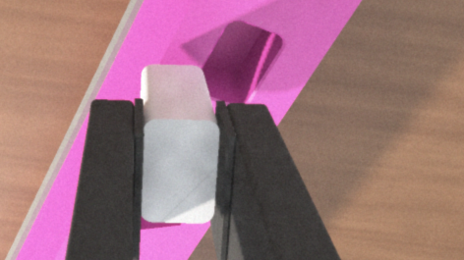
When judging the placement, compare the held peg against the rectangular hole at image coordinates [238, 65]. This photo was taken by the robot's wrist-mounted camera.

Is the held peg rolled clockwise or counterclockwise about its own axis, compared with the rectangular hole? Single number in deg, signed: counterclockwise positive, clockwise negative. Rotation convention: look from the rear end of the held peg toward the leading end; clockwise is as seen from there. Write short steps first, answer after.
Across its leading end, its midline runs from (140, 107) to (201, 109)
Matched to the rectangular hole, that would run from (143, 97) to (198, 119)
So it's rolled about 21° counterclockwise
Final answer: 21

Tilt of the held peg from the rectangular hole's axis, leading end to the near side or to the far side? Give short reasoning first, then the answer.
If it were straight, the held peg would be seen about 38° from end-on
It's seen about 20° from end-on
Its rear end leans 38 - 20 = 18° to the near side, so its leading end points to the far side
Final answer: Far side

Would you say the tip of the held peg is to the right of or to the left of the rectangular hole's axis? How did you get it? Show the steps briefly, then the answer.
Leading end at (171, 108), rectangular hole at (238, 65)
Gap along the axis ≈ 6.4 mm
Pushed straight in, it lands at (168, 90)
Its miss has a component of 72.6 px left
Scale that way ≈ 4.6 px/mm
Offset = 72.6 / 4.6 = 15.8 mm
Final answer: Left

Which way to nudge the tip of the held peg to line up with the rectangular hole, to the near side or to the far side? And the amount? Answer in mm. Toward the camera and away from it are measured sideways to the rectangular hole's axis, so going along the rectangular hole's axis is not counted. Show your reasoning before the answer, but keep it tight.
Leading end at (171, 108), rectangular hole at (238, 65)
Gap along the axis ≈ 6.4 mm
Pushed straight in, it lands at (168, 90)
Its miss has a component of 11.6 px to the far side
Scale that way ≈ 3.71 px/mm
Offset = 11.6 / 3.71 = 3.1 mm
Final answer: Near side, 3.1 mm
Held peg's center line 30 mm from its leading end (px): (178, 167)
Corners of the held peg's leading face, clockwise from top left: (142, 63), (204, 65), (199, 151), (139, 150)
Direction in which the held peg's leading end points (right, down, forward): [-0.02, -0.30, 0.95]
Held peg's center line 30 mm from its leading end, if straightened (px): (184, 209)
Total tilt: 17 degrees
